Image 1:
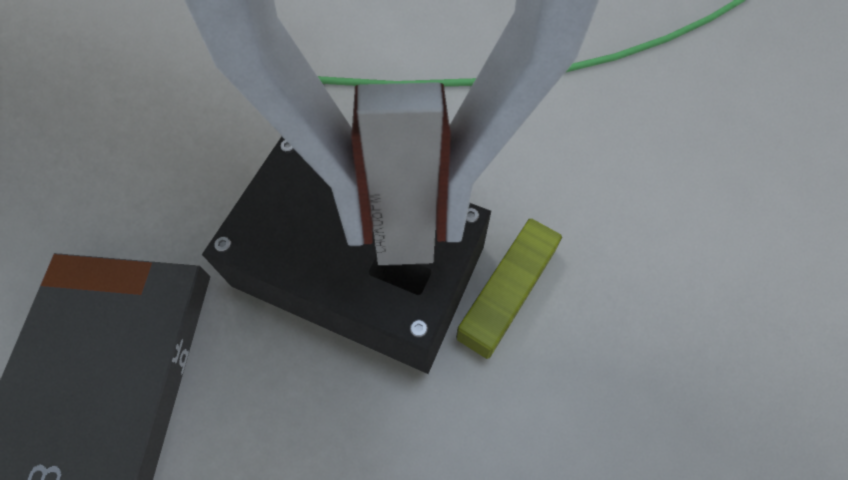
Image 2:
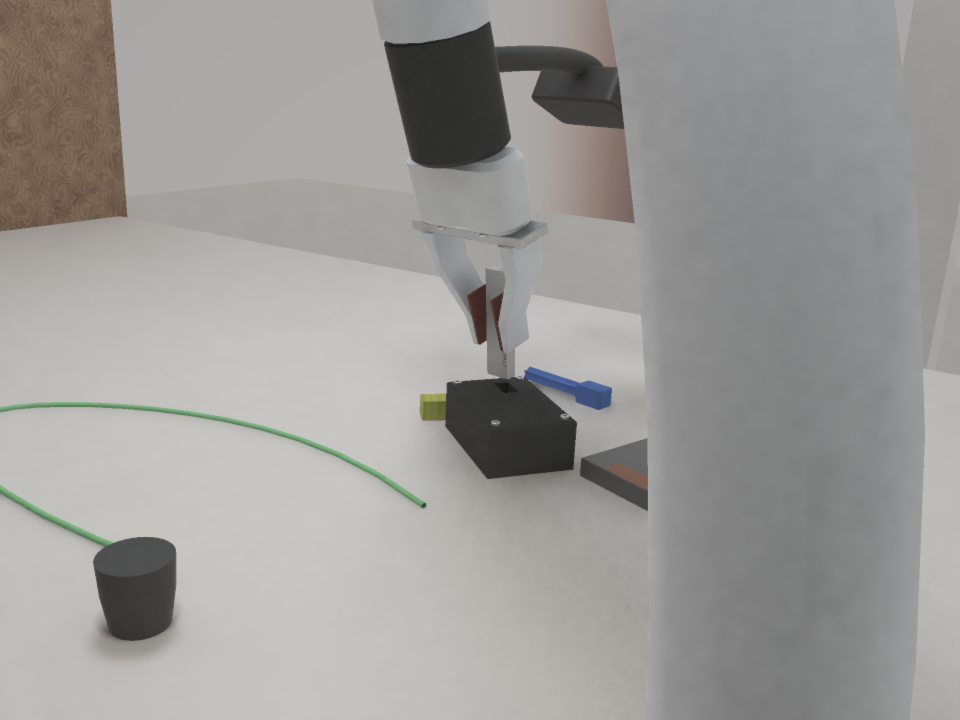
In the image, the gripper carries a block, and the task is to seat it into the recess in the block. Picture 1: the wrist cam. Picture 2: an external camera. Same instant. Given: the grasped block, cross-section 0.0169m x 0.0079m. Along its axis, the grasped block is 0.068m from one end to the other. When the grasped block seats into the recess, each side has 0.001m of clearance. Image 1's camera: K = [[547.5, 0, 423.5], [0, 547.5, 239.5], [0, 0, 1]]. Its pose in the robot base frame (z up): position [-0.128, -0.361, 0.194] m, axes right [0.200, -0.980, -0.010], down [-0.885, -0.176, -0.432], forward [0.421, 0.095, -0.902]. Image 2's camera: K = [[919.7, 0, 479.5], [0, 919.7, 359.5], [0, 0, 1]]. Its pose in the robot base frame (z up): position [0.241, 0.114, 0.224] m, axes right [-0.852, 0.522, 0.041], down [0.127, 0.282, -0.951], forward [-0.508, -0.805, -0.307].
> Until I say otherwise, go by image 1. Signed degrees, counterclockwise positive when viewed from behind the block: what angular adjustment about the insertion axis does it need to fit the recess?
-27
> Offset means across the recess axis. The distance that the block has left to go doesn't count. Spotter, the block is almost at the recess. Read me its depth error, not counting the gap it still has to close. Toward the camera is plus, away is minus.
-3 mm
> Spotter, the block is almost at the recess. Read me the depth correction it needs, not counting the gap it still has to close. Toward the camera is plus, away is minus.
+3 mm
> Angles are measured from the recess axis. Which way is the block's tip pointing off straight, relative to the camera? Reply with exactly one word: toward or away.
toward
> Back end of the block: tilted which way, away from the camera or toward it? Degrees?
Away from the camera, 3°
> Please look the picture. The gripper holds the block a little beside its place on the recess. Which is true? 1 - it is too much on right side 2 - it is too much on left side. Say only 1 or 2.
1
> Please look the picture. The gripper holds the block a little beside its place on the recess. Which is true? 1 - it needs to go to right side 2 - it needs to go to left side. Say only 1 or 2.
2
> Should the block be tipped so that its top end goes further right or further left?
left
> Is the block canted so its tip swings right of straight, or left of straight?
Left
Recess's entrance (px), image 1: (400, 272)
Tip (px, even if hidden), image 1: (405, 253)
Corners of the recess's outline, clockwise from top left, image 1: (380, 248), (433, 270), (420, 296), (366, 274)
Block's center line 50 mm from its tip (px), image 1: (401, 152)
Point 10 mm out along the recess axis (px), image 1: (398, 259)
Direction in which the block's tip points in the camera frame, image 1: [-0.01, 0.49, 0.87]
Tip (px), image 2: (501, 375)
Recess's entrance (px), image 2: (505, 387)
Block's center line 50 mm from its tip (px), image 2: (500, 297)
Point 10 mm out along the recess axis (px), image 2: (506, 372)
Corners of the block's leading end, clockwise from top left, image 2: (487, 373), (495, 370), (514, 376), (506, 379)
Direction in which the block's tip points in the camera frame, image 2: [0.02, 0.94, 0.33]
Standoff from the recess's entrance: 8 mm
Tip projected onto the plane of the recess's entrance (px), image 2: (500, 387)
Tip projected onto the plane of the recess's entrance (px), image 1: (406, 263)
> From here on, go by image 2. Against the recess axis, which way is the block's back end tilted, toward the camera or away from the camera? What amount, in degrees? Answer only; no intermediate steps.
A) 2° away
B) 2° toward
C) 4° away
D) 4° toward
B
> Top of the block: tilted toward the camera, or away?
Toward
